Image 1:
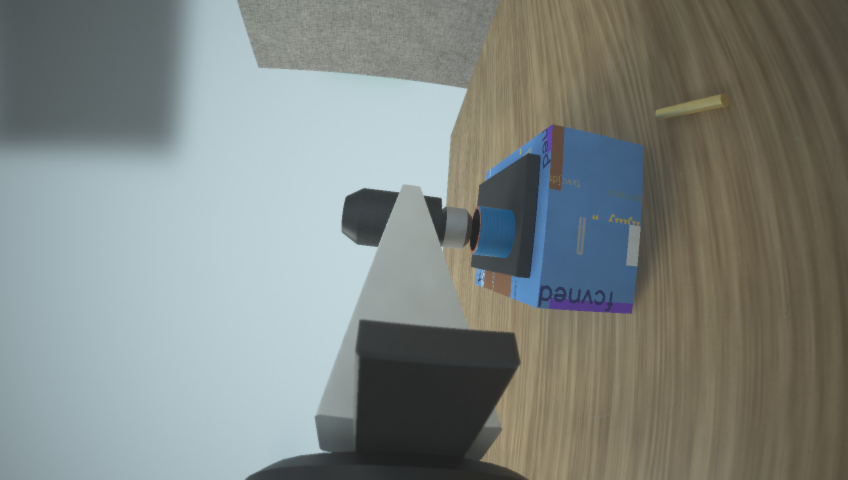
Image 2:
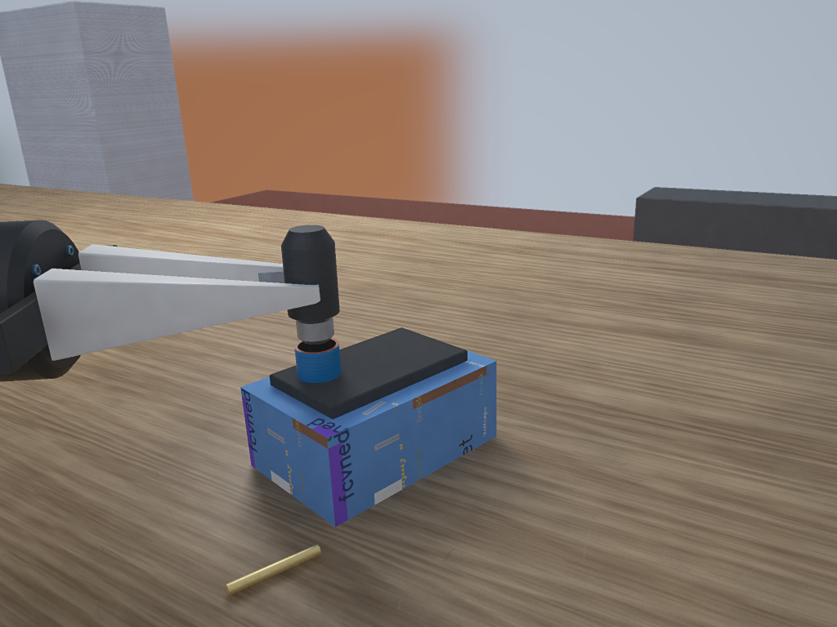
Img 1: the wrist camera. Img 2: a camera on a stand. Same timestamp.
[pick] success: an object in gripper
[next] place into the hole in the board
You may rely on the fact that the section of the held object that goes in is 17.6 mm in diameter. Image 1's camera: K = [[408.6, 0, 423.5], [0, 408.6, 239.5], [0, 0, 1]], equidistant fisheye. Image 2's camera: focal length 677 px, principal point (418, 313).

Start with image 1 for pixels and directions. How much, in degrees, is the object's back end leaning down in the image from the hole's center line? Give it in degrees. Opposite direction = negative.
0
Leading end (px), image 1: (468, 229)
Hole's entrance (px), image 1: (474, 230)
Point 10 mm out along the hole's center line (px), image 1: (452, 227)
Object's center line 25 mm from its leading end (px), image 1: (411, 222)
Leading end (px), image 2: (316, 339)
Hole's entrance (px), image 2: (316, 345)
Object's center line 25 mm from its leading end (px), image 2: (312, 290)
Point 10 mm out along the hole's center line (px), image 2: (314, 325)
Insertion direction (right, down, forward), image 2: [0.04, 0.94, 0.33]
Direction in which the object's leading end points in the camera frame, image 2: [0.03, 0.94, 0.33]
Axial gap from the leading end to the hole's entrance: 0.26 cm
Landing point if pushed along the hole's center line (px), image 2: (316, 344)
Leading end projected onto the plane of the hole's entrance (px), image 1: (474, 230)
